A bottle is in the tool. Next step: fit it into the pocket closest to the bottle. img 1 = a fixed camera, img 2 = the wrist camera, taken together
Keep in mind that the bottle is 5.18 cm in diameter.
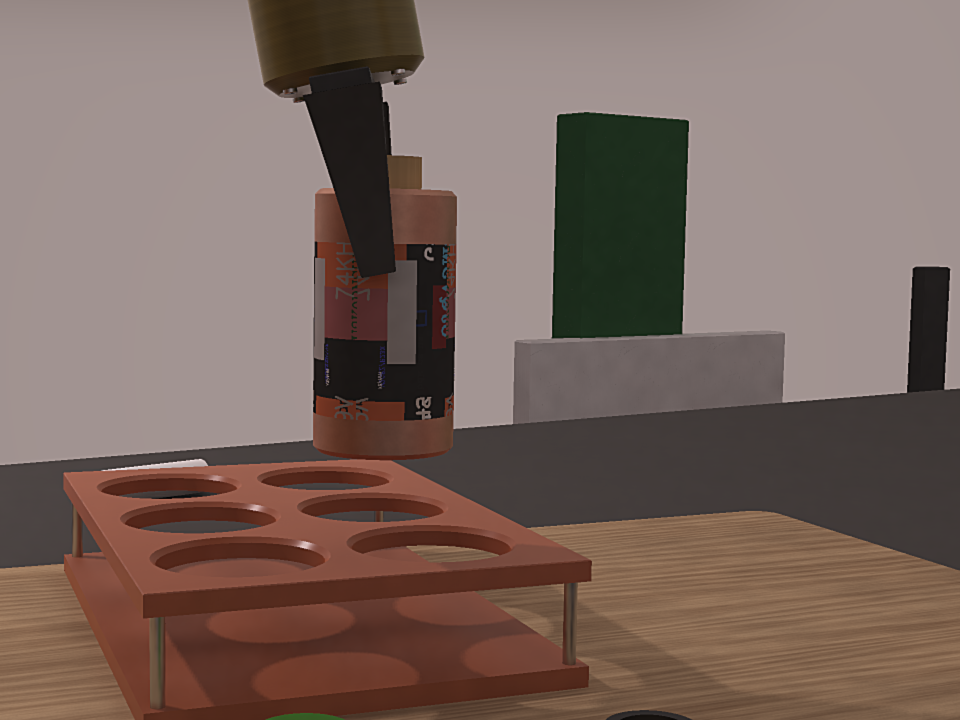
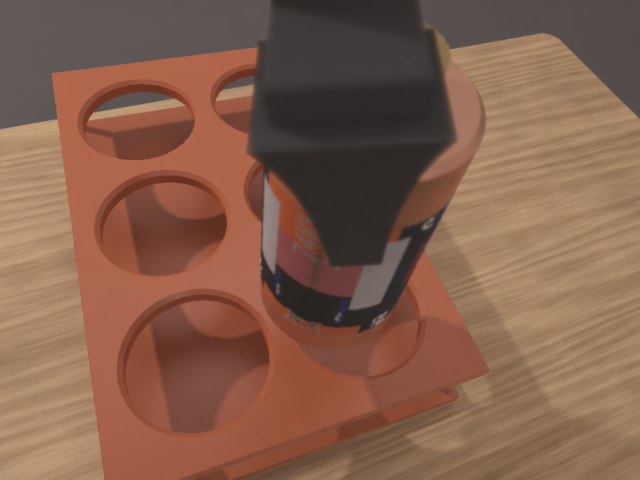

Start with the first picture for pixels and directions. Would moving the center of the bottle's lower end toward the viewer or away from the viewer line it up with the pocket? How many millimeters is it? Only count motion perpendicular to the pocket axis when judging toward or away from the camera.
Away, 9 mm
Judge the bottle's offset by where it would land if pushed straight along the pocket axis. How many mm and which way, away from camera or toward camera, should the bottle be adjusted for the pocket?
9 mm away from the camera.
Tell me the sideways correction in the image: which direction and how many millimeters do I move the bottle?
Right, 19 mm
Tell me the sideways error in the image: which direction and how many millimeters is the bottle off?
Left, 19 mm
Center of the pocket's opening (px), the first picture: (431, 542)
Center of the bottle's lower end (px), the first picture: (383, 449)
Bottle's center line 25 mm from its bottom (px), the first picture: (383, 382)
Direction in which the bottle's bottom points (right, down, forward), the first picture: [-0.02, 1.00, 0.09]
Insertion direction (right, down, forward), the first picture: [-0.02, 1.00, 0.09]
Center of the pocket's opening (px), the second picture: (357, 310)
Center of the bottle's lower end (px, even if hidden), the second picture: (327, 287)
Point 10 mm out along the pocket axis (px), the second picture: (361, 300)
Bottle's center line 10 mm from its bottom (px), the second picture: (330, 274)
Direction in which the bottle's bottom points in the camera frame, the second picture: [-0.11, 0.55, 0.83]
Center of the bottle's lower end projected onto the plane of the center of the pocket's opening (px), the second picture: (317, 326)
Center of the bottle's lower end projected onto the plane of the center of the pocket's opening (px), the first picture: (381, 547)
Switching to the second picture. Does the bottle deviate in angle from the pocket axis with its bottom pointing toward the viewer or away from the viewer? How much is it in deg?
0°
